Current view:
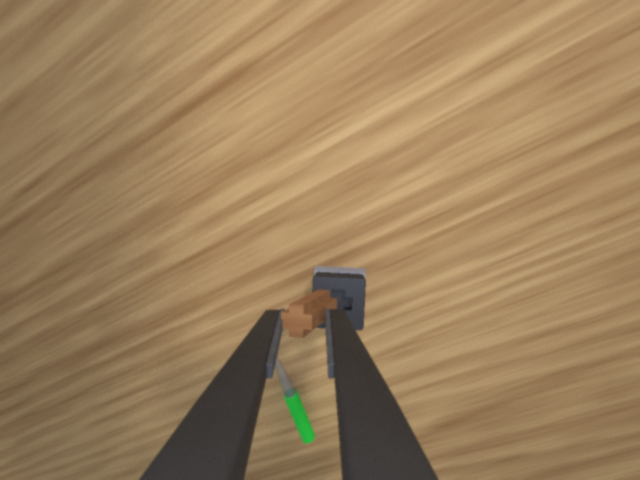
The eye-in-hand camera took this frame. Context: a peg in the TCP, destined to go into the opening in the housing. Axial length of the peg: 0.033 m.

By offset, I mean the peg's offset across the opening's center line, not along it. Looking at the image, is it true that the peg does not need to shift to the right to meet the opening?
No

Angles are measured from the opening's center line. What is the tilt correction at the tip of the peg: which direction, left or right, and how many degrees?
Left, 14°

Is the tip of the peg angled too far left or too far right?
Too far right
